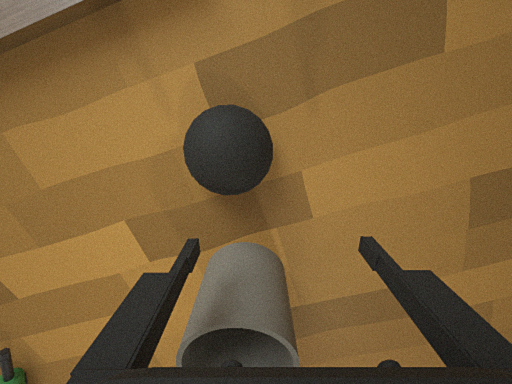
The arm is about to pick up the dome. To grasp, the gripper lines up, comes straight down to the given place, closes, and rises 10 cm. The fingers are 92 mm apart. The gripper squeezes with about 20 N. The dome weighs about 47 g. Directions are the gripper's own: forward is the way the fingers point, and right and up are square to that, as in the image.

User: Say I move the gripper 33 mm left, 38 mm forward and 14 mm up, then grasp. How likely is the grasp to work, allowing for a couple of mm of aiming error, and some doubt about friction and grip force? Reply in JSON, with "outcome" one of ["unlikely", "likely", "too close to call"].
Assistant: {"outcome": "unlikely"}

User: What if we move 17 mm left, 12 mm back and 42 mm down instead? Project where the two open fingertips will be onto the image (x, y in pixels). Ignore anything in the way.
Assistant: [174, 316] and [327, 315]

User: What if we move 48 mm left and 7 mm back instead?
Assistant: [111, 253] and [276, 251]

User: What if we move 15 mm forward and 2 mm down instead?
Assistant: [206, 234] and [348, 232]
